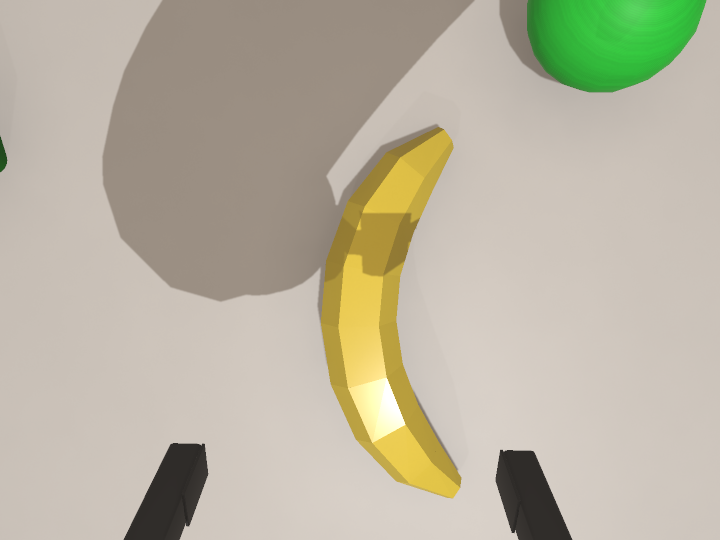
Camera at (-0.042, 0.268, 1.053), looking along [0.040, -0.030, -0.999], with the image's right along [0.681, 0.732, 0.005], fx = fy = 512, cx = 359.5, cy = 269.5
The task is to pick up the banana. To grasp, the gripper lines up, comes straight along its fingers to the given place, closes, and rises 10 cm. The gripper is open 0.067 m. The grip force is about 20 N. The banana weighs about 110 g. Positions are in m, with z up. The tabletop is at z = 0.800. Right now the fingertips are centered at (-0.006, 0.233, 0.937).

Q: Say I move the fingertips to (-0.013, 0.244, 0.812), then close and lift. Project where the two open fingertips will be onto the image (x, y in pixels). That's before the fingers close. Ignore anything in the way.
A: (291, 322) and (432, 325)

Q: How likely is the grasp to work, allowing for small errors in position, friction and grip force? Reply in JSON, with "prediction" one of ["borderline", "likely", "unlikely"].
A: {"prediction": "likely"}
